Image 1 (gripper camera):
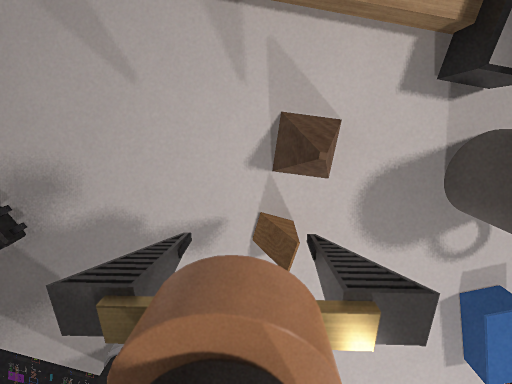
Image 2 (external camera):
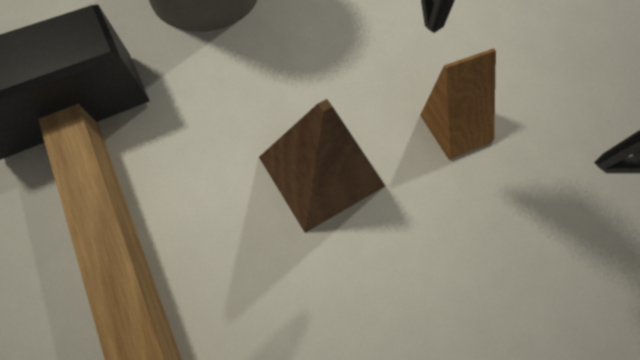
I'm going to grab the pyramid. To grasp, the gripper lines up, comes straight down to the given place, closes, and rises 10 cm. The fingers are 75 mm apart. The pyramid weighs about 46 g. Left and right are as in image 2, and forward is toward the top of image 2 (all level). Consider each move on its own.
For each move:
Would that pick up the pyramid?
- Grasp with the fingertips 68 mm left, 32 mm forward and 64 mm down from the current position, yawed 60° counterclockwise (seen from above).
No.
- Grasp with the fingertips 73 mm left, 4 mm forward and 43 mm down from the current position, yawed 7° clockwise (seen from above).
Yes.
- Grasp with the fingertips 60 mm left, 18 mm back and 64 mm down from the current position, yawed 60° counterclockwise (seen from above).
No.
